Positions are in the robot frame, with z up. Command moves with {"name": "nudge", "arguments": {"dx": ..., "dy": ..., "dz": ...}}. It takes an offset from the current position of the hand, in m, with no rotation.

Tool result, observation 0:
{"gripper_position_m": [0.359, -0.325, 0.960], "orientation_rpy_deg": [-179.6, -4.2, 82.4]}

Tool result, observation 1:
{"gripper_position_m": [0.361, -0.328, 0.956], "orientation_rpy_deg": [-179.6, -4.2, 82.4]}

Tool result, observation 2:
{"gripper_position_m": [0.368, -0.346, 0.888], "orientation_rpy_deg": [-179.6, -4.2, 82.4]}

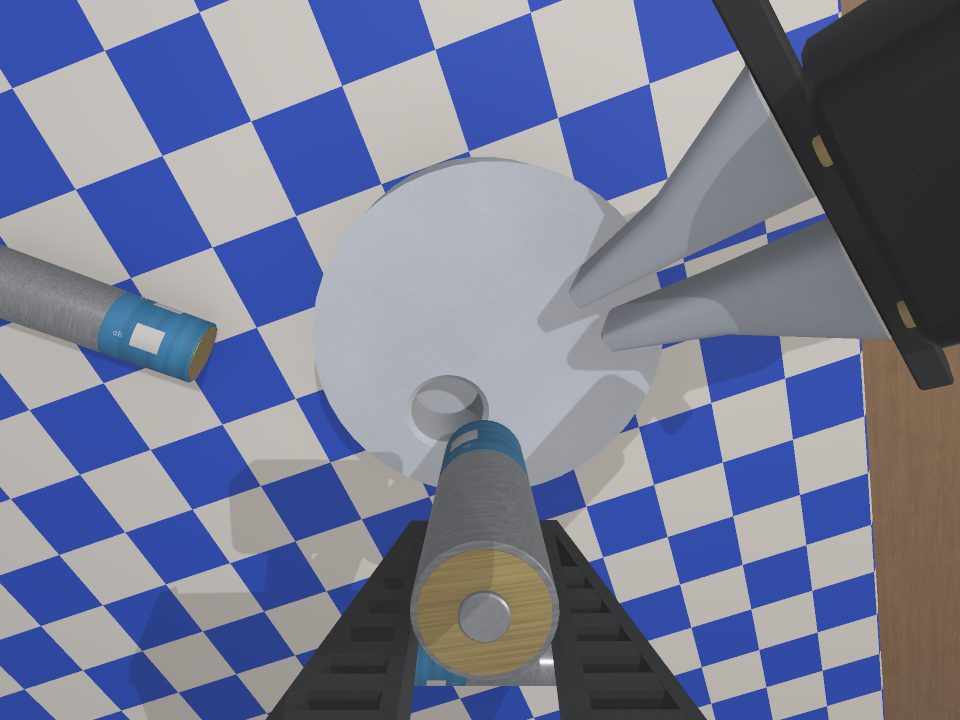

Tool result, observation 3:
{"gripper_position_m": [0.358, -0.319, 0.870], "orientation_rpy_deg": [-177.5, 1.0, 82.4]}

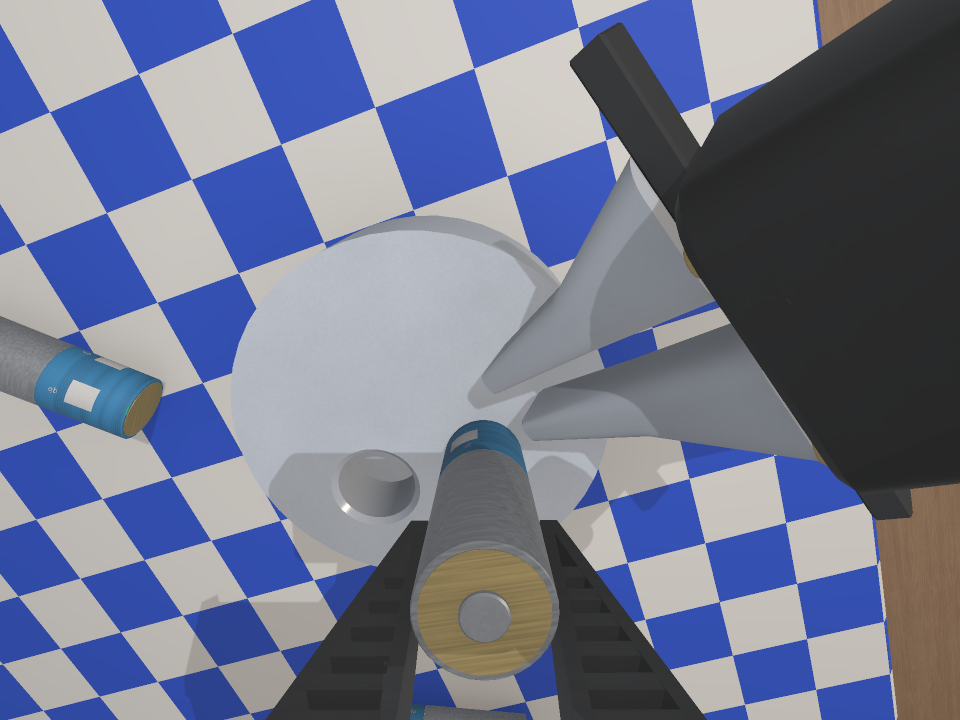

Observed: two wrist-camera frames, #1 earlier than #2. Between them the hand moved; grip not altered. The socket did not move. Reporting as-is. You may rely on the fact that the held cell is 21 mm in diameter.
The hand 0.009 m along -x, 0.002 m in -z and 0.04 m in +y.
{"name": "nudge", "arguments": {"dx": -0.009, "dy": 0.040, "dz": -0.002}}
